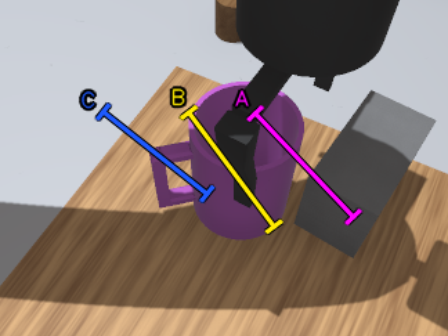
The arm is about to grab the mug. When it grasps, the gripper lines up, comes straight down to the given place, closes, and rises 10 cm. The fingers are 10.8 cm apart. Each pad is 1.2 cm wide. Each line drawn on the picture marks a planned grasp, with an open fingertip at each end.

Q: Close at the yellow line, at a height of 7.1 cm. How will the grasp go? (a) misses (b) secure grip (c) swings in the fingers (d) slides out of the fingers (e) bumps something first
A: b
